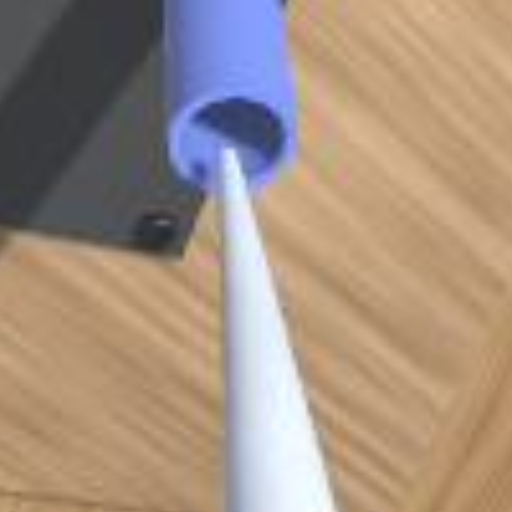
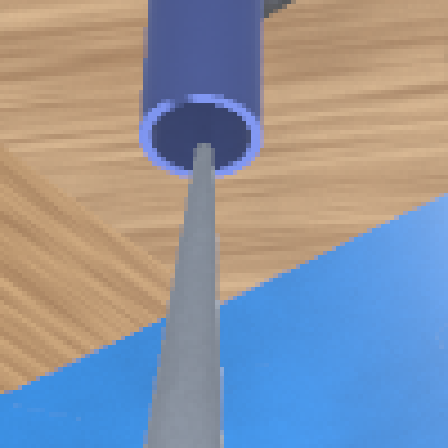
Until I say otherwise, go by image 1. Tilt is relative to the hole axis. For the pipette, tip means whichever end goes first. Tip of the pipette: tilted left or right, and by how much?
Left by 2°
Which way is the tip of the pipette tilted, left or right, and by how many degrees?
Left, 2 degrees
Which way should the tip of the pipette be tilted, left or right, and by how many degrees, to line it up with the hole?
Right, 2 degrees
